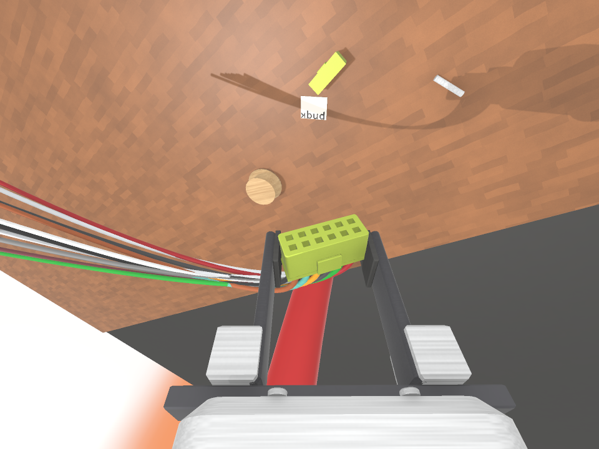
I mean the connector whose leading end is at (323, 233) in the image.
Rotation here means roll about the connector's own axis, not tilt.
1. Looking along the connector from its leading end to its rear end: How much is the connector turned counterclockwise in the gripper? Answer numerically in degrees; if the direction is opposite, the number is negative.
16.8
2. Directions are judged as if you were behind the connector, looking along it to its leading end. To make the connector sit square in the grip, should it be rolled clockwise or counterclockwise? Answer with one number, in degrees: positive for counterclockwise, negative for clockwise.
16.8
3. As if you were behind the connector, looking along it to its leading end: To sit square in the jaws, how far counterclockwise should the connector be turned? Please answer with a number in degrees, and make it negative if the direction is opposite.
16.8
